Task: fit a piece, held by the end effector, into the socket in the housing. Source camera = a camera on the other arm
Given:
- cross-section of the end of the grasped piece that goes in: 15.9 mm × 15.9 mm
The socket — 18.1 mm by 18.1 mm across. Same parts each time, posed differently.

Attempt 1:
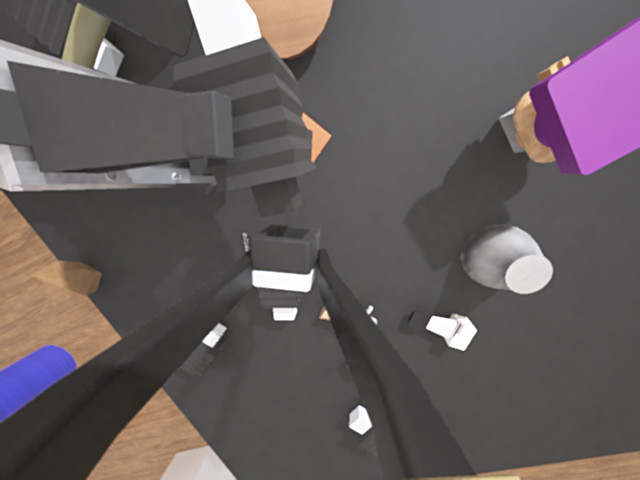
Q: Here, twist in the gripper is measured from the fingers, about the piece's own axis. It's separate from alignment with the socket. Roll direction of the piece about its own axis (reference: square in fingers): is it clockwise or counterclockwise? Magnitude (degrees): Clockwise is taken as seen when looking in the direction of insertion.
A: counterclockwise, 19°
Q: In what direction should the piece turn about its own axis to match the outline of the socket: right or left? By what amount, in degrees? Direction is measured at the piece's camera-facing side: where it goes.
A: left, 1°
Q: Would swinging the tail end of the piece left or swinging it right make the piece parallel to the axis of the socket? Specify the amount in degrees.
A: right, 15°
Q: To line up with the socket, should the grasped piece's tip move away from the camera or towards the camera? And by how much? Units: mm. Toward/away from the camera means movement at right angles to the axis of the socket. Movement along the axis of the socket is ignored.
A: away, 1.1 mm
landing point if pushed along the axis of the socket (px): (282, 233)
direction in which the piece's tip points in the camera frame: [0.20, 0.91, 0.36]
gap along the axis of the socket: 11.2 mm

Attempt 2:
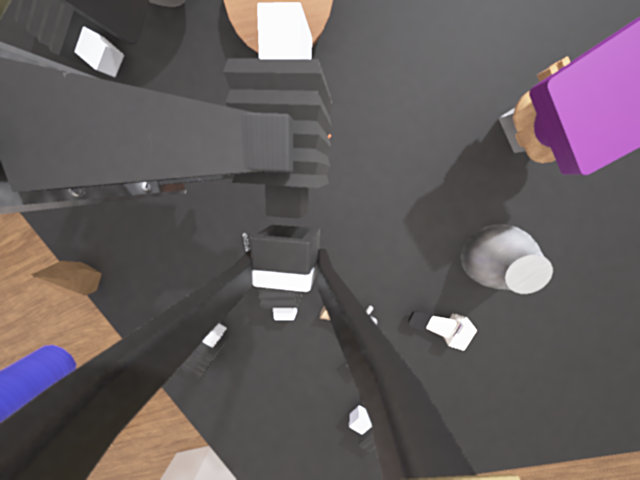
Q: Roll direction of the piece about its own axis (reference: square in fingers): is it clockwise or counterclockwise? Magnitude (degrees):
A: 0°
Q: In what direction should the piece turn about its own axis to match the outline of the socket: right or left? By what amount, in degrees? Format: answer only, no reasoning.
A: 0°
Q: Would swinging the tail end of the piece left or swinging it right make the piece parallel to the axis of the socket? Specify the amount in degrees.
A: 0°
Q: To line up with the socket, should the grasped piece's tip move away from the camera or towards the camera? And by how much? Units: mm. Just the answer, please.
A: 0.0 mm
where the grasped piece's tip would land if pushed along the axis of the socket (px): (288, 232)
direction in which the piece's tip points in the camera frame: [-0.05, 0.95, 0.30]
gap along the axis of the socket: 8.9 mm

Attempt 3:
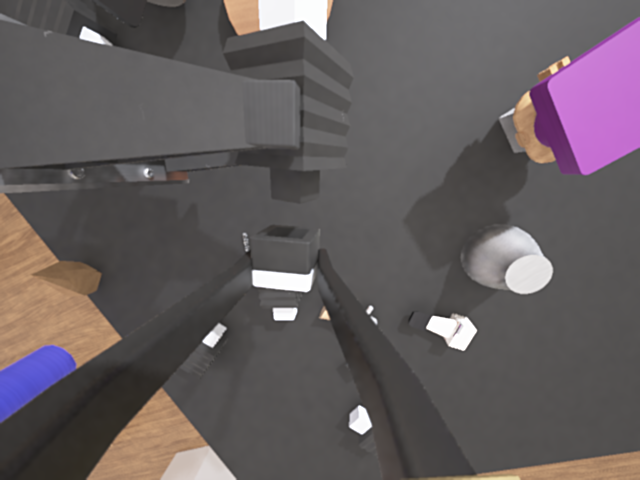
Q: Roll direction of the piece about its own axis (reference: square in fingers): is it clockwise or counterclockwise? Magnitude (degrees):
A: clockwise, 20°
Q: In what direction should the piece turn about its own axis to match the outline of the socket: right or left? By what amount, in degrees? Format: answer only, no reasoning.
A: right, 21°
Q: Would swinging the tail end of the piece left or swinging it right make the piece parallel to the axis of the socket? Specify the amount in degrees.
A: right, 1°
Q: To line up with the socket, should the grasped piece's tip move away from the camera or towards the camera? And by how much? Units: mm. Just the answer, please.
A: away, 1.0 mm
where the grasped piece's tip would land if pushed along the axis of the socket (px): (295, 233)
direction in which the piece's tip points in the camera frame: [-0.05, 0.93, 0.37]
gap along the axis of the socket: 16.5 mm

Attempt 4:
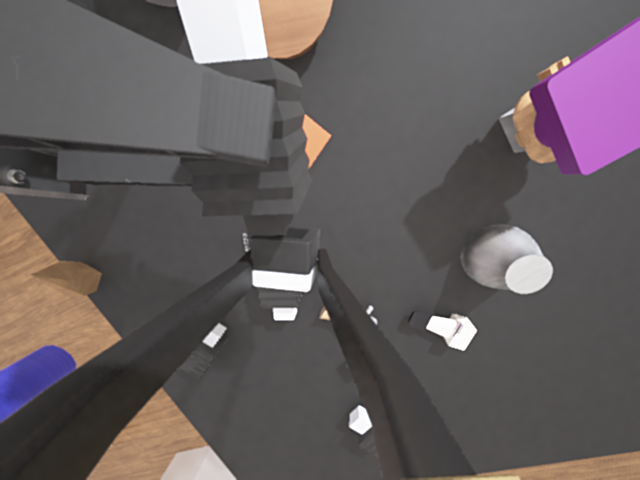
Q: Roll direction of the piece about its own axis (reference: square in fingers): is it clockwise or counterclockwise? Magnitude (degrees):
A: clockwise, 16°
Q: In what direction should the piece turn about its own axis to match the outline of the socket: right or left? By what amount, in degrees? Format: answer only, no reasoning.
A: left, 3°
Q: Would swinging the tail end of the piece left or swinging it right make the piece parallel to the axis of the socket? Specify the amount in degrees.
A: right, 9°
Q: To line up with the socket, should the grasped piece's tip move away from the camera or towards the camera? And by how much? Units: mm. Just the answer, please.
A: away, 8.1 mm
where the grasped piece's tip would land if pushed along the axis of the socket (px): (273, 237)
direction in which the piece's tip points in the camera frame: [0.06, 0.85, 0.53]
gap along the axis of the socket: 4.8 mm

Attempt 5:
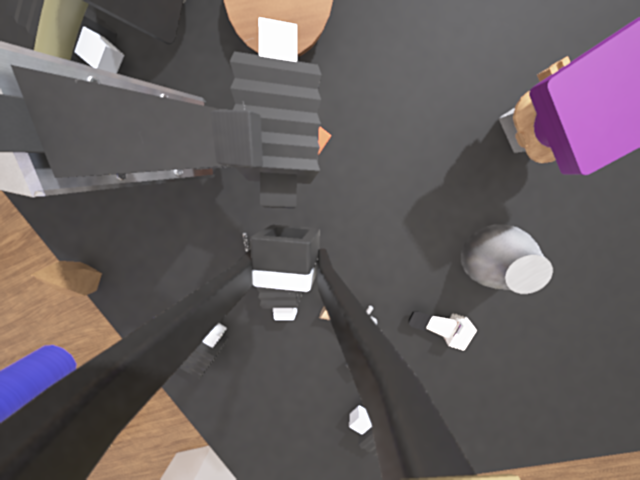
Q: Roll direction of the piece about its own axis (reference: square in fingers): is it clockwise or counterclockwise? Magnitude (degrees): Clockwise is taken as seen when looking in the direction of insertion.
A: counterclockwise, 30°
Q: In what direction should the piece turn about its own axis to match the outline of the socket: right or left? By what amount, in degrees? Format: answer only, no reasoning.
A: left, 17°
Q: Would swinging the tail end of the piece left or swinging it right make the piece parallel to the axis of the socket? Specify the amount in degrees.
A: left, 1°
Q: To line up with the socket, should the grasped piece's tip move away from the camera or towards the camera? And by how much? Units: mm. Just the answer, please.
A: towards, 2.5 mm
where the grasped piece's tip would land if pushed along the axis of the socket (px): (279, 231)
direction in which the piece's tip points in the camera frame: [-0.02, 0.99, 0.10]
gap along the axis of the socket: 11.9 mm
